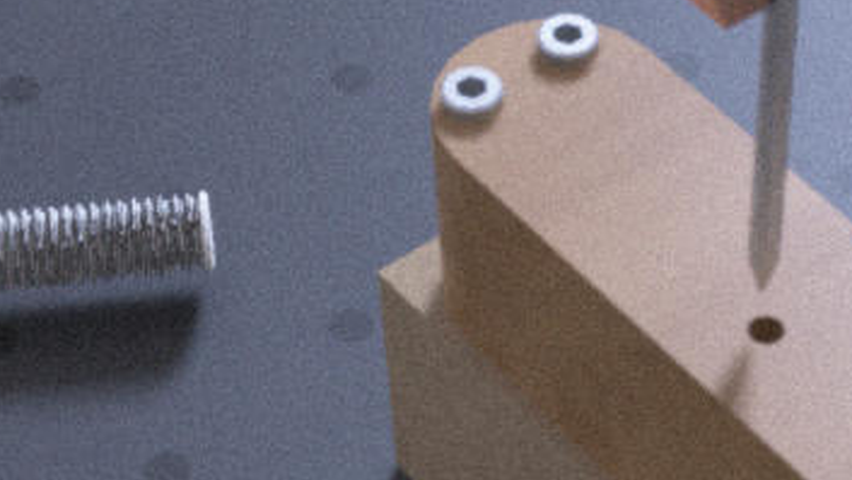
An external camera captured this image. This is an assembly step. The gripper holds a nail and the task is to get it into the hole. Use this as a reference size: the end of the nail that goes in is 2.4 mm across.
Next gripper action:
Shift the nail 0.5 mm to the right and 1.7 mm toward the viewer. Then slide it straight in.

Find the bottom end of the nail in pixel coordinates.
(761,291)

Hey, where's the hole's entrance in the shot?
(766,330)

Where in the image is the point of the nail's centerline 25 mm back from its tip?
(778,40)

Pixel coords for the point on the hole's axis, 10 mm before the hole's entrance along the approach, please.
(771,239)

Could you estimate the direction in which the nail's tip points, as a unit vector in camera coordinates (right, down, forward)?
[-0.04, 0.64, 0.76]

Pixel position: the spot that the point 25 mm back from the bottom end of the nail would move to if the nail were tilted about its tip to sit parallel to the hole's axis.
(773,46)

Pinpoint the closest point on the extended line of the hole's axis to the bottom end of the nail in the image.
(767,308)

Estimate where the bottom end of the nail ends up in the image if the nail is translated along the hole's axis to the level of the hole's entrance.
(760,313)
